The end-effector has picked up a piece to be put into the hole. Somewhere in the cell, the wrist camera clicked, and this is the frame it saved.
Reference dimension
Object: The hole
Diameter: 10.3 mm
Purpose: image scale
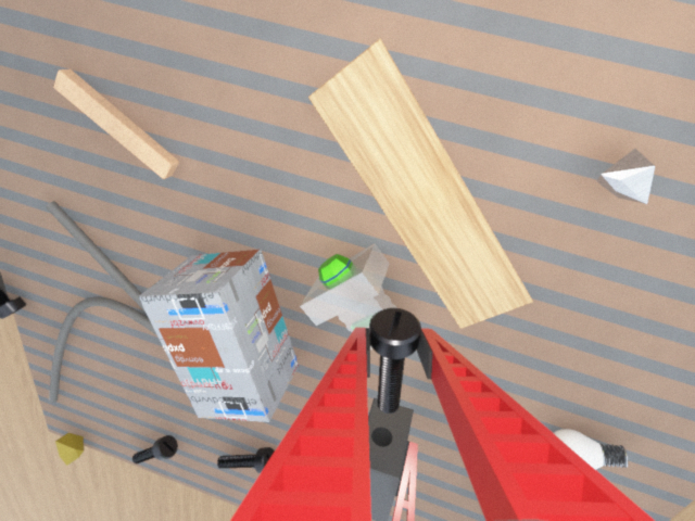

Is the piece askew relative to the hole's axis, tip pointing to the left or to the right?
right
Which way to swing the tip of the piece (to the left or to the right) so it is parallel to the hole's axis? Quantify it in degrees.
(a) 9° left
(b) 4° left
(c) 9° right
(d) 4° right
b
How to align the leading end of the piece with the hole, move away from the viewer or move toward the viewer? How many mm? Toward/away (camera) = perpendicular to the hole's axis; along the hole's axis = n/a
away, 1.8 mm
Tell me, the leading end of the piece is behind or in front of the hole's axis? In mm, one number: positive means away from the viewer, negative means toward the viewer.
-1.8
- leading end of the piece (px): (388, 404)
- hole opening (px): (382, 436)
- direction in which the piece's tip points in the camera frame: [0.01, 0.80, 0.61]
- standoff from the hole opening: 29.9 mm
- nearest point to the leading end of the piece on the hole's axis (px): (389, 401)
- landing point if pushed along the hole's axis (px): (380, 439)
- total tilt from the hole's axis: 4°
